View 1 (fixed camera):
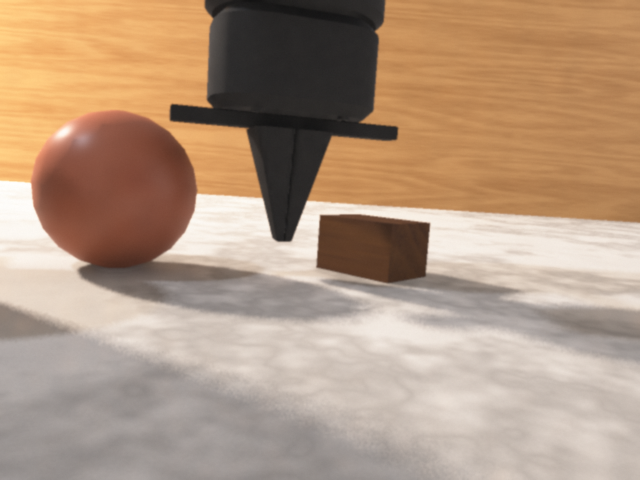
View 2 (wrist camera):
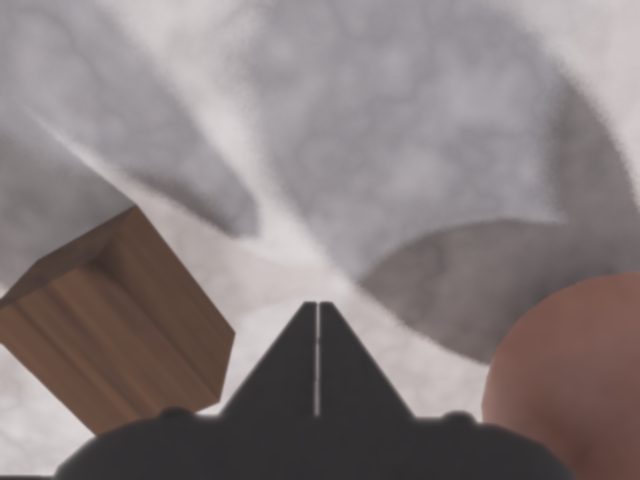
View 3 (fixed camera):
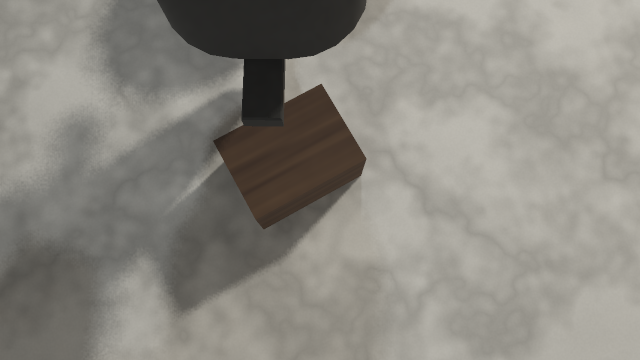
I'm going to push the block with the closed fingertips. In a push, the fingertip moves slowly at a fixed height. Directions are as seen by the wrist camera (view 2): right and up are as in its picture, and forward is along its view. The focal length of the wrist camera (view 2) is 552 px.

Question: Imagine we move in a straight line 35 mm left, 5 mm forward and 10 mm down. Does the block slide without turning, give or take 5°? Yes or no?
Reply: No
